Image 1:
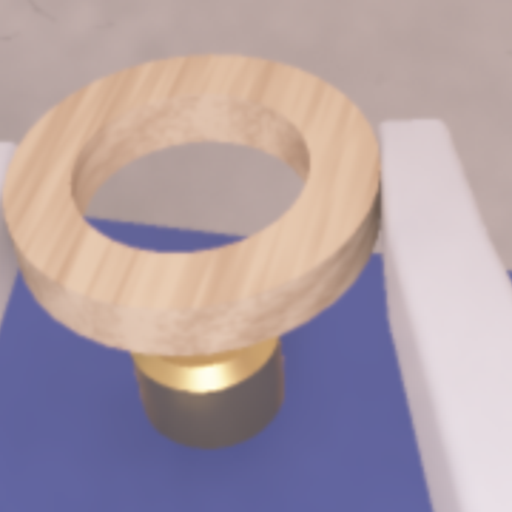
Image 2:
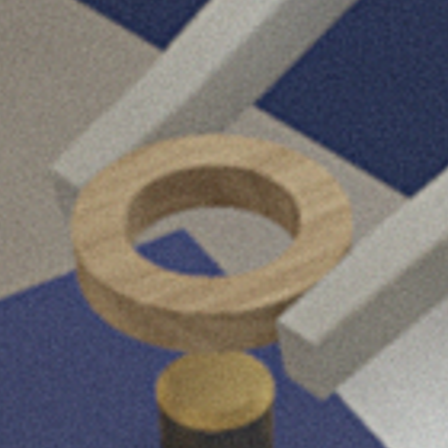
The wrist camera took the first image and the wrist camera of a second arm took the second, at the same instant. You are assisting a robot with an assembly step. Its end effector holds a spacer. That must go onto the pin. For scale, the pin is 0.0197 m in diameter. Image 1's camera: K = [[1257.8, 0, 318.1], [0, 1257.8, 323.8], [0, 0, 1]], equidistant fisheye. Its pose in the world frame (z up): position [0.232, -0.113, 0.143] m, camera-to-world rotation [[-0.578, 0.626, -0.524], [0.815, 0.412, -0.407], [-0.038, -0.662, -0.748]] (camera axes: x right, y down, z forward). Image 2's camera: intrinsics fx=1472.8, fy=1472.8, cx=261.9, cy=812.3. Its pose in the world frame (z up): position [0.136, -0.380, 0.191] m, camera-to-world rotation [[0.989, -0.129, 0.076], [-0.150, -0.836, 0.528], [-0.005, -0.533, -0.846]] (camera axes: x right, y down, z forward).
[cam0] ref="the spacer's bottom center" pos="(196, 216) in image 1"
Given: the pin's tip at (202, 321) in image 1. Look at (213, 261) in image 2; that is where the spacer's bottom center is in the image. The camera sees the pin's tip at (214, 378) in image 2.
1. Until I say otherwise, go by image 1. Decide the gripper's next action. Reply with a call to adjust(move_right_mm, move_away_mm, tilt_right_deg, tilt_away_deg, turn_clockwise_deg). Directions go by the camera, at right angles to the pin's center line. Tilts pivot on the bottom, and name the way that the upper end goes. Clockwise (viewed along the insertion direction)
adjust(-1.3, 2.6, 0, 0, 0)
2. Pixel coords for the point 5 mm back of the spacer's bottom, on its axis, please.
(191, 184)
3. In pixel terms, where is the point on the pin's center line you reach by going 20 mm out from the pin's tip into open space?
(183, 207)
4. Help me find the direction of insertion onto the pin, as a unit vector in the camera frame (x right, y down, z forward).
[0.04, 0.66, 0.75]
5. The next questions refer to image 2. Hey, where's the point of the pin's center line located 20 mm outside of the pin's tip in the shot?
(210, 277)
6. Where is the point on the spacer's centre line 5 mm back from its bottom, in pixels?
(212, 233)
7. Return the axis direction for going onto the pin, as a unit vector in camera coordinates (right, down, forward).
[0.00, 0.53, 0.85]
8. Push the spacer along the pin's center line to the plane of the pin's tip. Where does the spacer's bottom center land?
(217, 367)
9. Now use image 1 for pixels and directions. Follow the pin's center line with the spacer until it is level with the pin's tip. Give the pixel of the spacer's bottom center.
(214, 334)
